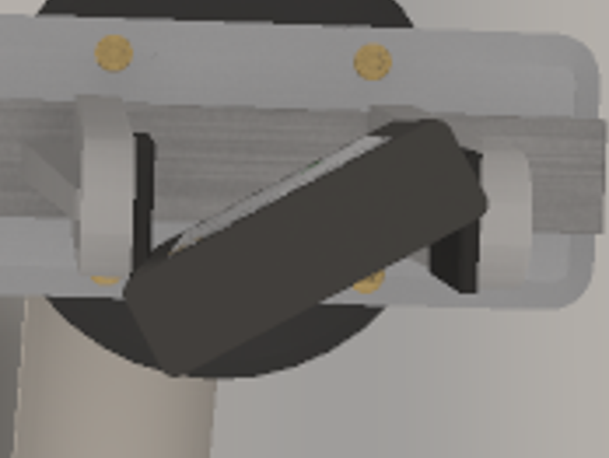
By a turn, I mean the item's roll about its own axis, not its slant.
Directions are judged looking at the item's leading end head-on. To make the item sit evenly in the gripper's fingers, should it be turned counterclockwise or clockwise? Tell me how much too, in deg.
30 deg clockwise

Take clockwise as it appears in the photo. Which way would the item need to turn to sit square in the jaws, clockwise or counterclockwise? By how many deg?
30 deg clockwise
